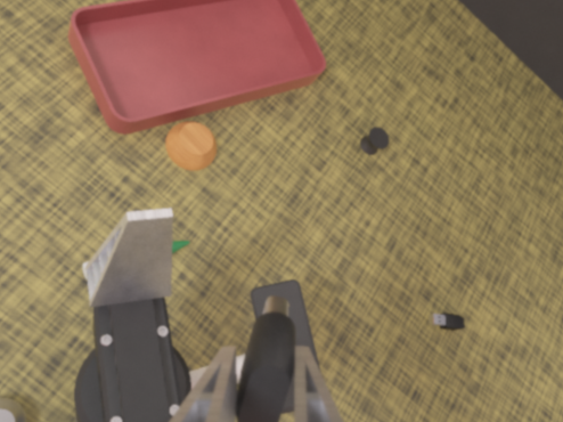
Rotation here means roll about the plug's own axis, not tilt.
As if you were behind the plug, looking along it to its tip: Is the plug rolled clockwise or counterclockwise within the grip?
Clockwise
